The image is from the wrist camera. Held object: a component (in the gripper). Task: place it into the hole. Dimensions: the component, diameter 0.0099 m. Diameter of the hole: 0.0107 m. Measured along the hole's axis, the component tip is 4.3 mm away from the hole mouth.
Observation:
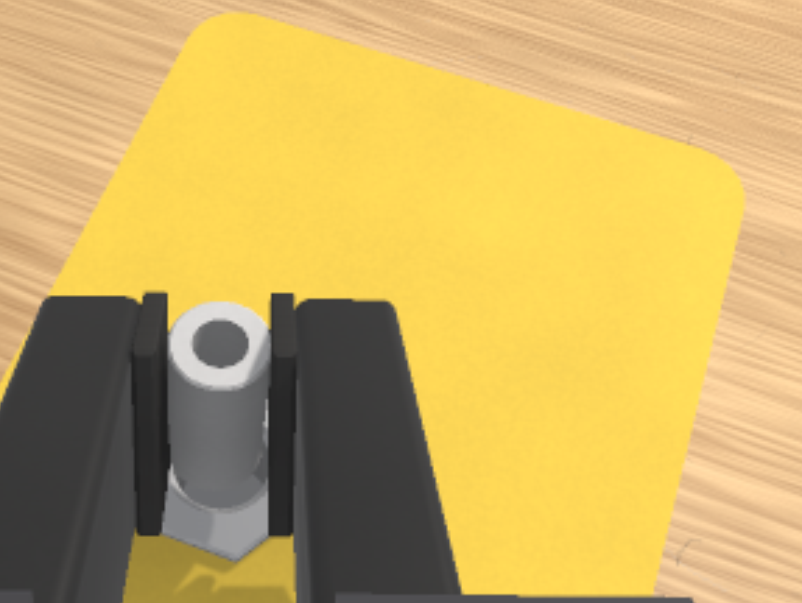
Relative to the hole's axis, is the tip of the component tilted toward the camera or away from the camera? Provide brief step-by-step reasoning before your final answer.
If it were straight, the component would be seen about 23° from end-on
It's seen about 28° from end-on
Its tail end leans 28 - 23 = 5° away from the camera, so its tip points toward the camera
Final answer: toward

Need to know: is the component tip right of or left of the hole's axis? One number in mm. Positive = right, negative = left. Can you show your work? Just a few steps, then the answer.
Tip at (214, 448), hole at (221, 459)
Gap along the axis ≈ 4.3 mm
Pushed straight in, it lands at (215, 464)
Its miss has a component of 5.6 px left
Scale that way ≈ 9.14 px/mm
Offset = 5.6 / 9.14 = 0.6 mm
Final answer: -0.6

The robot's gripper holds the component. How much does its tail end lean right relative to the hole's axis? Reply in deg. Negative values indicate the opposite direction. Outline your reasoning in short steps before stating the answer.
Tip at (214, 448)
20 mm back along its center line: (220, 348)
If it were straight, that would be at (209, 363)
The difference has a component of 11.5 px right
At about 10.77 px/mm, that's 11.5 / 10.77 = 1.1 mm
Its tail end leans asin(1.1 / 20) = 3° that way, so its tip points left
Final answer: 3

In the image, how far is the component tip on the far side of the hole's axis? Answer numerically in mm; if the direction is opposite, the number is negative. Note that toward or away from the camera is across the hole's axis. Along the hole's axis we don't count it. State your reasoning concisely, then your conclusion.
Tip at (214, 448), hole at (221, 459)
Gap along the axis ≈ 4.3 mm
Pushed straight in, it lands at (215, 464)
Its miss has a component of 4.2 px toward the camera
Scale that way ≈ 8.49 px/mm
Offset = 4.2 / 8.49 = 0.5 mm
Final answer: -0.5
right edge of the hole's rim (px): (269, 456)
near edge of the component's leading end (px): (217, 490)
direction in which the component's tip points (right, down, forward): [-0.07, 0.56, 0.83]
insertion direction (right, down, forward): [-0.02, 0.49, 0.87]
